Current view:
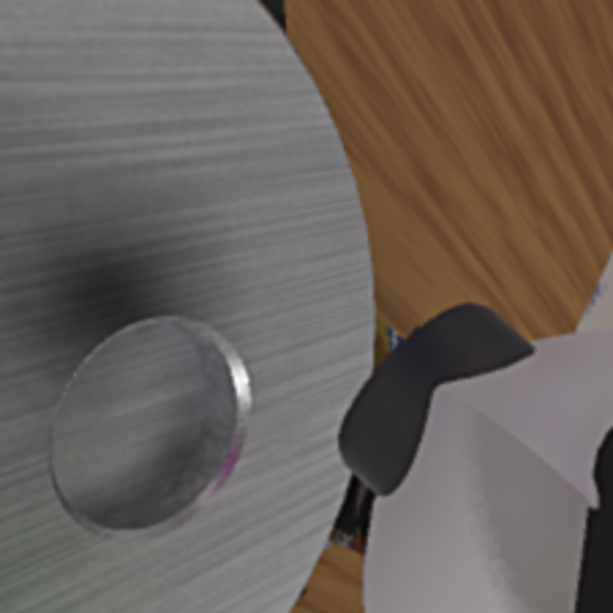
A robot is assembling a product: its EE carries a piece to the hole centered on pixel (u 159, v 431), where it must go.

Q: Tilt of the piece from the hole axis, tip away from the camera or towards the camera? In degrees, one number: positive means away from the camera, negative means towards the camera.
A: -16.0
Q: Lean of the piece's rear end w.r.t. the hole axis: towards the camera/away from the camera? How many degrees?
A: away, 16.0°
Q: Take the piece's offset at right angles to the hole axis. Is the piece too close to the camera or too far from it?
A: Too far
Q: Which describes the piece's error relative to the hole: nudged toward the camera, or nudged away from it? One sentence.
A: It's nudged away from the camera.
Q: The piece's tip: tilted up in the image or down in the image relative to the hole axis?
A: up
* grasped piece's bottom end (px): [414, 382]
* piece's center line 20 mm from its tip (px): [542, 498]
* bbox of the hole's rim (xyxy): [57, 325, 243, 533]
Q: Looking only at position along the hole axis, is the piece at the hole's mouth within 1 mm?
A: no
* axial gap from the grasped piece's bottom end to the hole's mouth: 23.4 mm
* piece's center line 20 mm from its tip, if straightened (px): [563, 433]
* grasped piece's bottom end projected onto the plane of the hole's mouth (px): [261, 330]
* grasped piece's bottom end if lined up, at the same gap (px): [317, 496]
